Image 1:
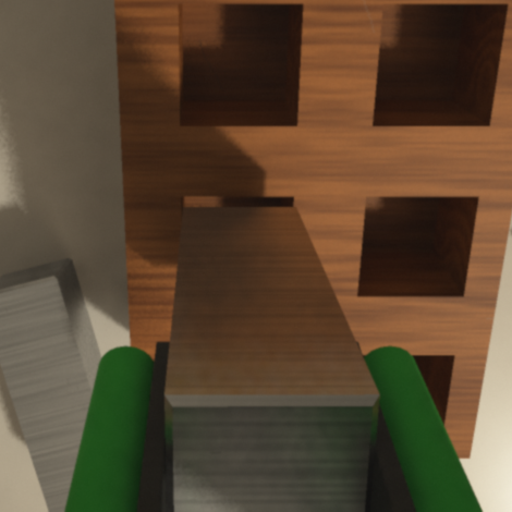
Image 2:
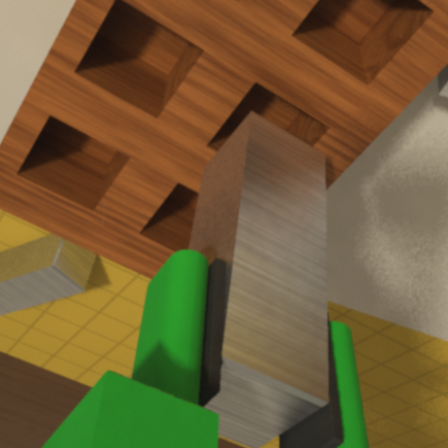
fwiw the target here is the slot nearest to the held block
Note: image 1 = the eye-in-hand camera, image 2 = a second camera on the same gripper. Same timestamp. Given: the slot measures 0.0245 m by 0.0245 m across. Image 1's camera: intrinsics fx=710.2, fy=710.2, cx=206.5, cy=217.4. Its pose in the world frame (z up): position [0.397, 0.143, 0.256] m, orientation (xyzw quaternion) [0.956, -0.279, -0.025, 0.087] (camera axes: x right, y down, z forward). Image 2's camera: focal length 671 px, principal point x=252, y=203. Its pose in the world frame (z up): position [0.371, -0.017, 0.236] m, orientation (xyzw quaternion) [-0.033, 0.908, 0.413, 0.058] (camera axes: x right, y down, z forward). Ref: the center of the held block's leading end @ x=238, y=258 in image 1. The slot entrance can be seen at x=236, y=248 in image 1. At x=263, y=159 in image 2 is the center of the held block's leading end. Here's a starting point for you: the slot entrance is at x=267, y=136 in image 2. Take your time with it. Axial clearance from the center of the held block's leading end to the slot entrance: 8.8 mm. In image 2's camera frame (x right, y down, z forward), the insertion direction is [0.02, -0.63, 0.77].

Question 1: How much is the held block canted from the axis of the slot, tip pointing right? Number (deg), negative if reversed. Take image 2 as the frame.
3

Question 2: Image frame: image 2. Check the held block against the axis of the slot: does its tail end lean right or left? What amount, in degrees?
3° left

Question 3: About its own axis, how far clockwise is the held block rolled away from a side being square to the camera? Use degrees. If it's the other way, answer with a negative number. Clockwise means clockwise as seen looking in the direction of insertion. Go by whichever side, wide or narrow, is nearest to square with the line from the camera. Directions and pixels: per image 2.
30

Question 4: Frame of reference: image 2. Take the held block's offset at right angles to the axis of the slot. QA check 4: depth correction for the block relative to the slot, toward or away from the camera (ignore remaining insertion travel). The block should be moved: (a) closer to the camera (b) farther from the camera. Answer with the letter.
a

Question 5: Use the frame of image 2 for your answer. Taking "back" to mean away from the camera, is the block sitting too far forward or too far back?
too far back

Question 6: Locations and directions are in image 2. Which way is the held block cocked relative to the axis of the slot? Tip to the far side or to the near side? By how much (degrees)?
4° to the near side

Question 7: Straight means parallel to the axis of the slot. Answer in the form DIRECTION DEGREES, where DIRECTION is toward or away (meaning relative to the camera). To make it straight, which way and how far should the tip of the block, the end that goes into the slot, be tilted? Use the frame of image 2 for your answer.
away 4

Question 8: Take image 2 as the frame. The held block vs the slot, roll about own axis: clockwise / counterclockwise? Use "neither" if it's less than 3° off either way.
neither

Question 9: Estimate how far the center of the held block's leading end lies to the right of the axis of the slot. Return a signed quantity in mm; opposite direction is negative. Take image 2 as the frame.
-0.9

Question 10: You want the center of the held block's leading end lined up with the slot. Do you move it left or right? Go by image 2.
right
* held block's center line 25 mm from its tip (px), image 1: x=245, y=308
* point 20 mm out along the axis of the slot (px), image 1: x=240, y=289
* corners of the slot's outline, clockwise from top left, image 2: x=255, y=81, x=330, y=127, x=277, y=185, x=206, y=146
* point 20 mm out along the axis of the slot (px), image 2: x=267, y=181
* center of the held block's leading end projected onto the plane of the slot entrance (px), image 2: x=264, y=140
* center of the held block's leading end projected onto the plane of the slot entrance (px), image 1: x=237, y=241

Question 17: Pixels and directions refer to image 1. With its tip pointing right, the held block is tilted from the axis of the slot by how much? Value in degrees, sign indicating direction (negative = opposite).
-1

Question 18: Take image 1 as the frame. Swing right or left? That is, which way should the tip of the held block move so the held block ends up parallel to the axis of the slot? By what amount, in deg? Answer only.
1° right
